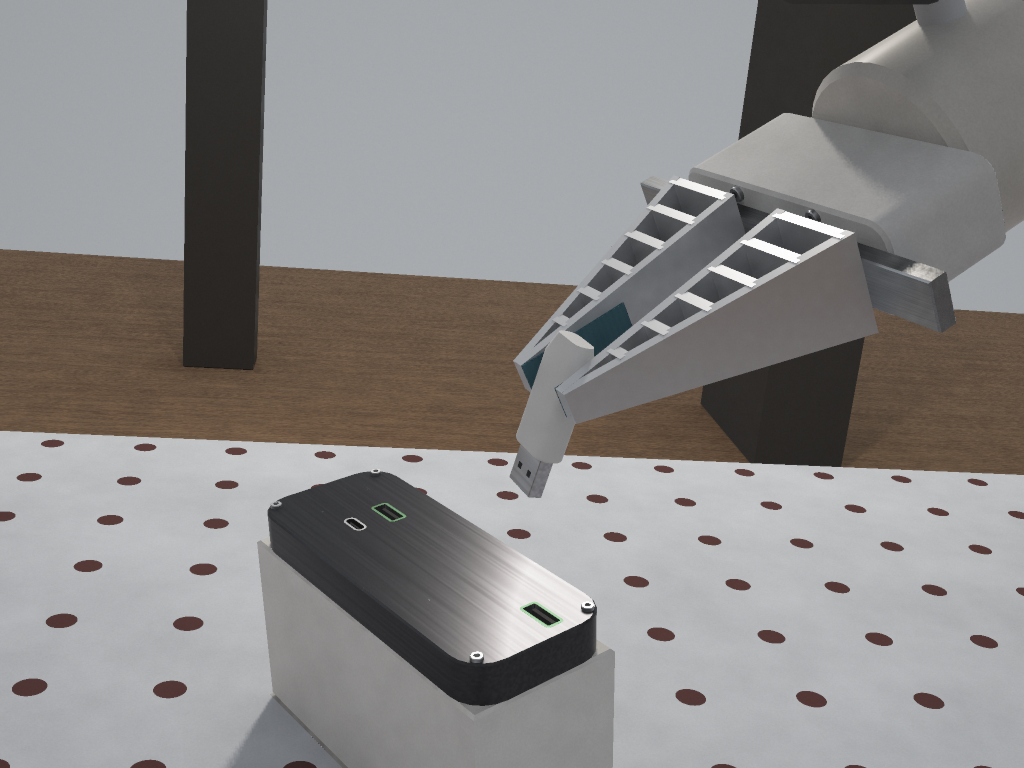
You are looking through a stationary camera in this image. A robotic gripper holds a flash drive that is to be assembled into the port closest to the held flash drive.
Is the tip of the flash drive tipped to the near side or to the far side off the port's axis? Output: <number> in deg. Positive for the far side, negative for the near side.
-4
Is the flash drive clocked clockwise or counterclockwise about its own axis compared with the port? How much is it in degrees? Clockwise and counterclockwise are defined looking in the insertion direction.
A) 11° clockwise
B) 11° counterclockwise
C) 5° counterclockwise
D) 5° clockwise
A
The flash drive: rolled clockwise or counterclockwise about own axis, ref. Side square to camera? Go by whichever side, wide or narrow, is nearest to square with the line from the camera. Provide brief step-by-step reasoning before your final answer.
Across its tip, its midline runs from (518, 487) to (531, 488)
Square to the camera, that would run from (517, 485) to (532, 490)
So it's rolled about 36° counterclockwise
=> counterclockwise
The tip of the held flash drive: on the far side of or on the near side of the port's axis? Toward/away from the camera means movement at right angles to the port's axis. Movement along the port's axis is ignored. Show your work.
Tip at (524, 487), port at (541, 614)
Gap along the axis ≈ 44.5 mm
Pushed straight in, it lands at (526, 622)
Its miss has a component of 7.9 px to the near side
Scale that way ≈ 1.85 px/mm
Offset = 7.9 / 1.85 = 4.3 mm
=> near side
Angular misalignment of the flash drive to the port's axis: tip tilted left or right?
left
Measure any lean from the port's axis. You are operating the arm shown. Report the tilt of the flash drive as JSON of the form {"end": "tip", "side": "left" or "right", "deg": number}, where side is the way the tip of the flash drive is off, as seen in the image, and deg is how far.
{"end": "tip", "side": "left", "deg": 18}
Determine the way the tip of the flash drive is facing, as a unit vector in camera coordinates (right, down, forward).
[-0.30, 0.91, 0.30]
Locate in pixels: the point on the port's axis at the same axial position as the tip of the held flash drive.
(540, 480)
